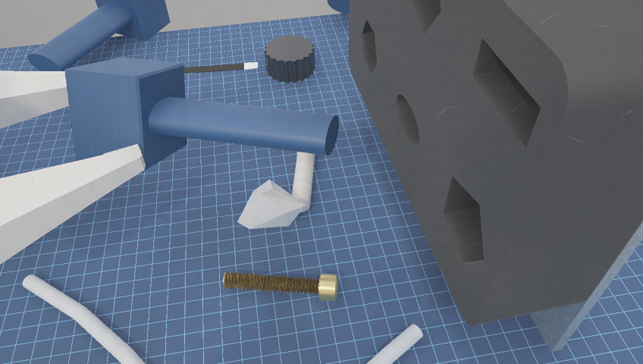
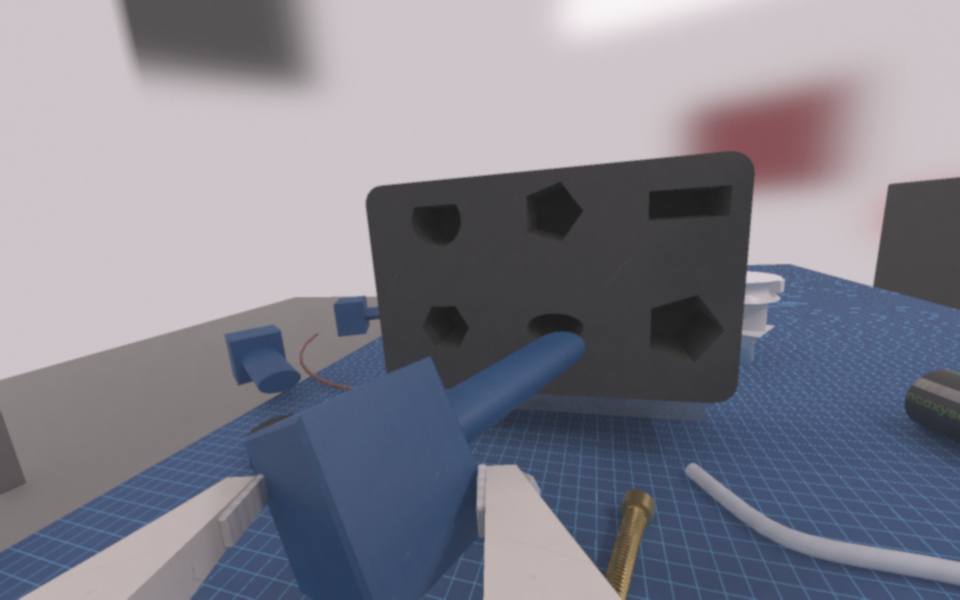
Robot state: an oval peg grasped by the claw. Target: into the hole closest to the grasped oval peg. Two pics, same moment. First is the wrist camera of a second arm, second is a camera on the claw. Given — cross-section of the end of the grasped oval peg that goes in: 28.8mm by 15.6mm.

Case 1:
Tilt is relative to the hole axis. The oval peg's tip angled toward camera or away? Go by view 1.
toward

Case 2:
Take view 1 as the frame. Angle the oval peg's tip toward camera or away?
away

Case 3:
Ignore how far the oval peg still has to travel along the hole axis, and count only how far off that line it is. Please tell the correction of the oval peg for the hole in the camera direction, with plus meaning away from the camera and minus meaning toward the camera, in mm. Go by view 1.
+1.8 mm

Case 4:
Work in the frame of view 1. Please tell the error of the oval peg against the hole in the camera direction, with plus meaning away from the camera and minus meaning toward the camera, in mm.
-1.8 mm

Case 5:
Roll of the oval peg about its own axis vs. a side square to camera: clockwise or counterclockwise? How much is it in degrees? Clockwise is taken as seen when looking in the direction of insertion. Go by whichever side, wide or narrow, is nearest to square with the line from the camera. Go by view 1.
Clockwise, 16 degrees

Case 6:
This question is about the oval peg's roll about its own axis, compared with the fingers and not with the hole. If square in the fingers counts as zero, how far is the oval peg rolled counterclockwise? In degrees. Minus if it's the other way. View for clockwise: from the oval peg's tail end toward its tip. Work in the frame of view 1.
26

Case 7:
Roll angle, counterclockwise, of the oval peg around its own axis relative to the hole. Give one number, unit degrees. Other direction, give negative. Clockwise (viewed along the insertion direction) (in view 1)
26

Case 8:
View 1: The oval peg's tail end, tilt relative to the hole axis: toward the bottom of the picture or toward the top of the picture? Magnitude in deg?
Up, 15 degrees
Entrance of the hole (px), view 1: [407, 119]
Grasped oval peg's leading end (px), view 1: [332, 135]
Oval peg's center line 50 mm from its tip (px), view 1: [219, 121]
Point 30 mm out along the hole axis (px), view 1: [339, 130]
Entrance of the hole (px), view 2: [554, 328]
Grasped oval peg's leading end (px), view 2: [555, 351]
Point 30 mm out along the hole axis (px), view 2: [550, 348]
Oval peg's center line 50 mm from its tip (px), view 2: [479, 401]
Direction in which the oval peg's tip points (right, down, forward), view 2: [0.64, -0.22, 0.74]
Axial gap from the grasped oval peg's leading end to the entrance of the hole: 33.6 mm
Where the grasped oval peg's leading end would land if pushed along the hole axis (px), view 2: [559, 328]
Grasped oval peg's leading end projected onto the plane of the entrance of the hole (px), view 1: [409, 122]
